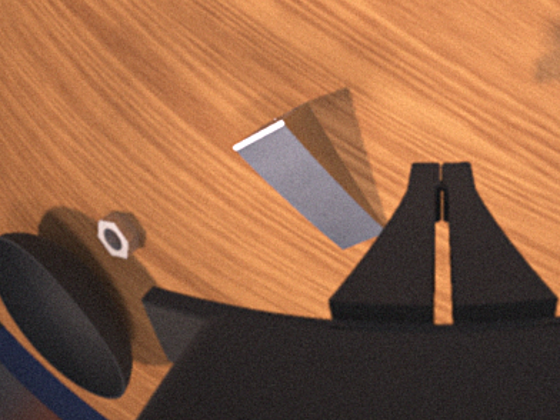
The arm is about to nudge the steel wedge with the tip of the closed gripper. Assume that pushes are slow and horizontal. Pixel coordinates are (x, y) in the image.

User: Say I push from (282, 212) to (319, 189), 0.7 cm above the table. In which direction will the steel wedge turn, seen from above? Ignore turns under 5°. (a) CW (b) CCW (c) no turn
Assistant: b

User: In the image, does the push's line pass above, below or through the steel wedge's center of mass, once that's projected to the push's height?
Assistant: Below it
